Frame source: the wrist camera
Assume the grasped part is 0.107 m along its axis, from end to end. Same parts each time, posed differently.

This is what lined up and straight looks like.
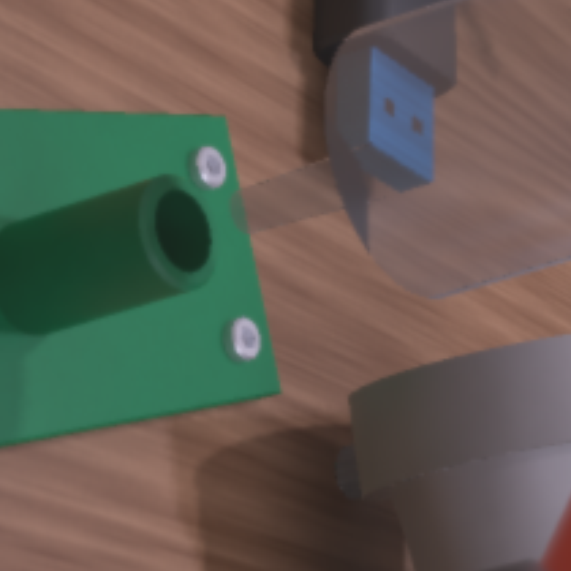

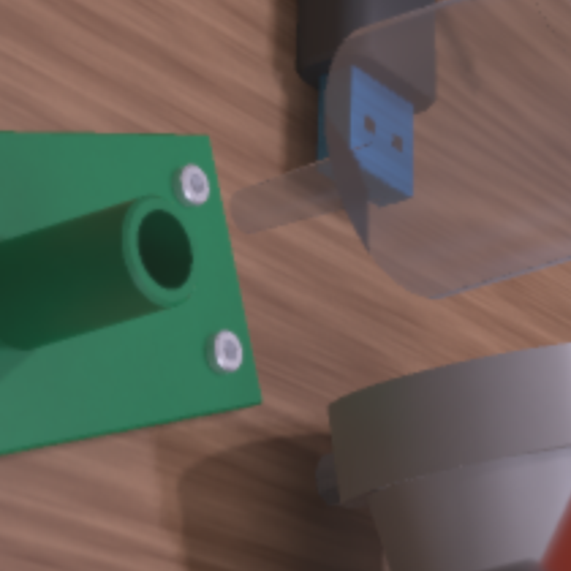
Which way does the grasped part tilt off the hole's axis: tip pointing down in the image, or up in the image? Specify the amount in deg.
0°

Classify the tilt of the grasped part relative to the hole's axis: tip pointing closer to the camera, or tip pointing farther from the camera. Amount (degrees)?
0°

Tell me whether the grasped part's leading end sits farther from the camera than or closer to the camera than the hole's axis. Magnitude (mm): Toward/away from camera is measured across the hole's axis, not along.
5.4 mm closer

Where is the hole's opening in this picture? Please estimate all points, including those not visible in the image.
(165, 249)

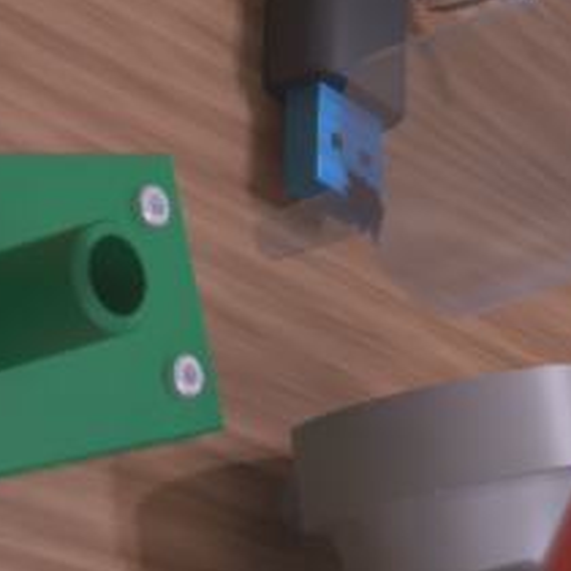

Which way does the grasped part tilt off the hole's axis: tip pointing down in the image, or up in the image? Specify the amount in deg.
2° down

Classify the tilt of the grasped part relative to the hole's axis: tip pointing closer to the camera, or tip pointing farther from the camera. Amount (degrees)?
2° farther

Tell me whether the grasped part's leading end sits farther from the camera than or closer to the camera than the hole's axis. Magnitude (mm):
0.9 mm farther

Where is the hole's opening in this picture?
(117, 275)

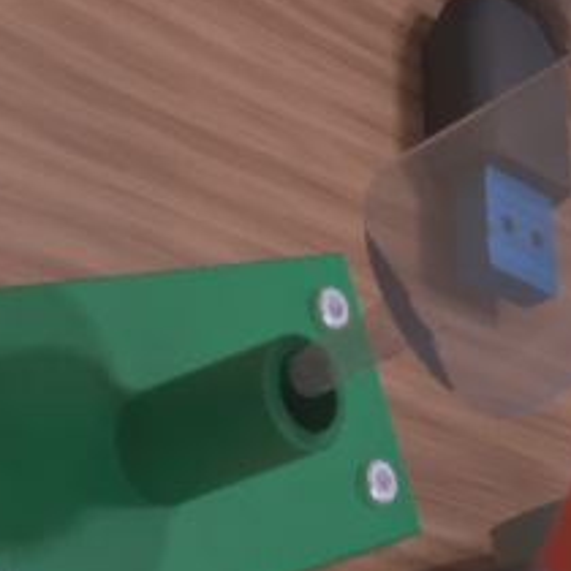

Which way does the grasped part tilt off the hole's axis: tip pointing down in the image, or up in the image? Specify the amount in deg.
8° down

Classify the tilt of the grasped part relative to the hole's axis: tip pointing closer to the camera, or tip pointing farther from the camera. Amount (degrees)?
4° closer

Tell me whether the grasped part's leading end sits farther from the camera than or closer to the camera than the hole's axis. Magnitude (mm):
0.6 mm closer

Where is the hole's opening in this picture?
(308, 390)

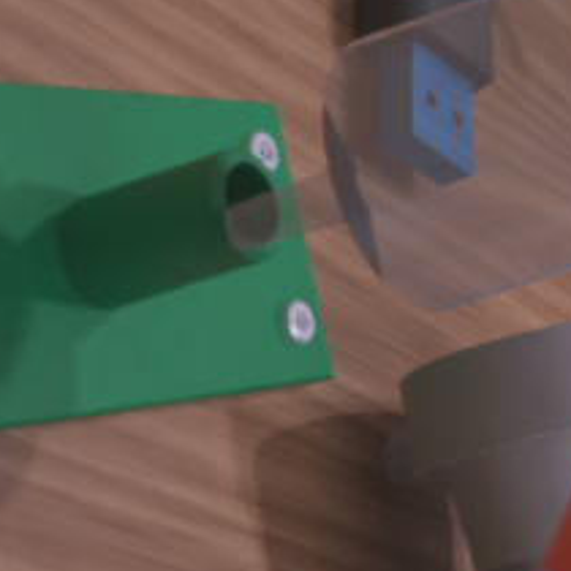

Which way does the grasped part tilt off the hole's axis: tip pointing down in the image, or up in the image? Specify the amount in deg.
0°

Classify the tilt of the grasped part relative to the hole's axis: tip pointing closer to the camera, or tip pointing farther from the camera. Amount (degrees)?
0°

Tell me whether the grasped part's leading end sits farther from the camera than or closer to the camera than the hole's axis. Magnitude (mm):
4.6 mm closer

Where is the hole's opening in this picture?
(252, 202)

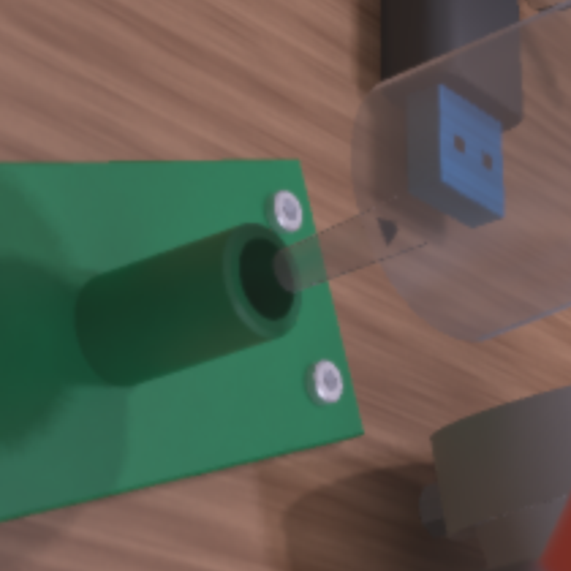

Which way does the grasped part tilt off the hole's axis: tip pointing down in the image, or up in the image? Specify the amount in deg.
3° down

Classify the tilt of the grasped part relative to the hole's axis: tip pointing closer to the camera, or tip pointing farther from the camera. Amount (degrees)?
2° farther

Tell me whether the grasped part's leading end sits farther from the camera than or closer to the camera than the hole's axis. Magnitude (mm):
1.2 mm farther

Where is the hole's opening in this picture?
(267, 278)

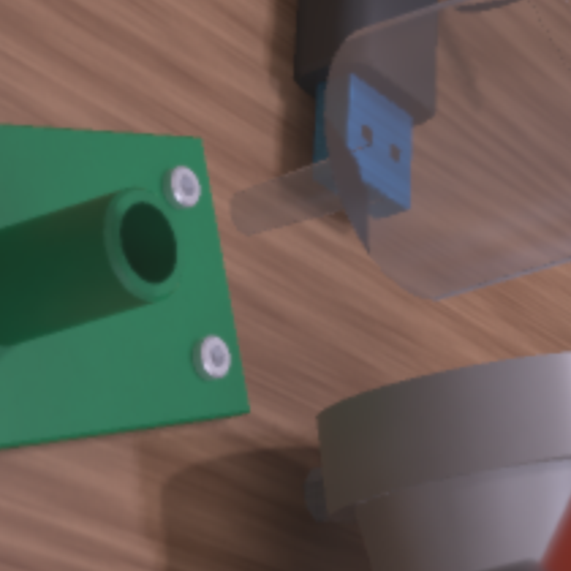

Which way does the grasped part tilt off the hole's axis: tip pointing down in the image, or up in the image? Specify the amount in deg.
0°

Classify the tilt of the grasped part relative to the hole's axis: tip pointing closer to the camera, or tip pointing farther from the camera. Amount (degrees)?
0°

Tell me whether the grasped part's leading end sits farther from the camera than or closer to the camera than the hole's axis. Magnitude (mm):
1.6 mm closer

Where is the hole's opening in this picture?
(149, 242)

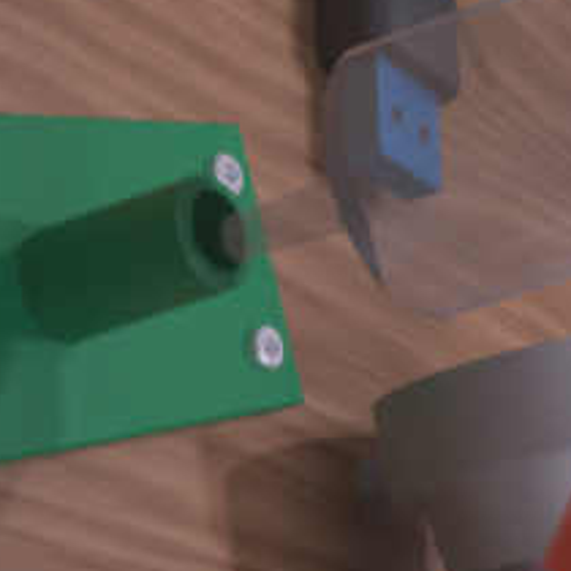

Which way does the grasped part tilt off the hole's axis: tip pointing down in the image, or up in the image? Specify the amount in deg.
0°

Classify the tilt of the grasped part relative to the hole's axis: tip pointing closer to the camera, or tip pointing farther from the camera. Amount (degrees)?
0°

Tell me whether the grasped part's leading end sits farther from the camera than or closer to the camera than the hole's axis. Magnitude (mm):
1.4 mm closer

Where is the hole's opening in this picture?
(219, 230)
